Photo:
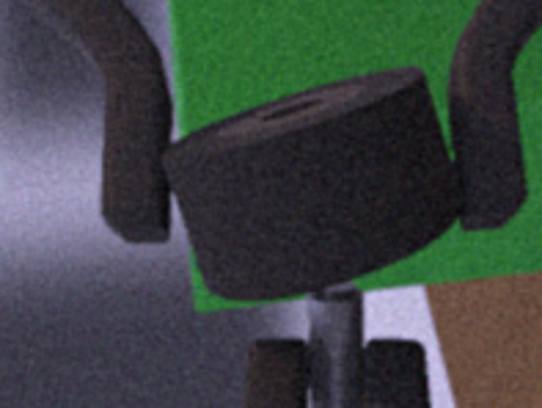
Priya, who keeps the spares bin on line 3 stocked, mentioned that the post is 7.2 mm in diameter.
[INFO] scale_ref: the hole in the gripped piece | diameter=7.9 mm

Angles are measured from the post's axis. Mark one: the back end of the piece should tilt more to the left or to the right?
right
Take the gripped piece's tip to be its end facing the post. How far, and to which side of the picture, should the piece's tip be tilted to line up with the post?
16° to the left
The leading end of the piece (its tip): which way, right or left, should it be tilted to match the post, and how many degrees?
Left, 16°
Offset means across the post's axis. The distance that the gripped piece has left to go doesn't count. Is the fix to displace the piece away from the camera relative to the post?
Yes
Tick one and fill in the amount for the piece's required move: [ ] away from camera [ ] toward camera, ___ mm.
Away from camera, 4 mm
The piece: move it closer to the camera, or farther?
Farther
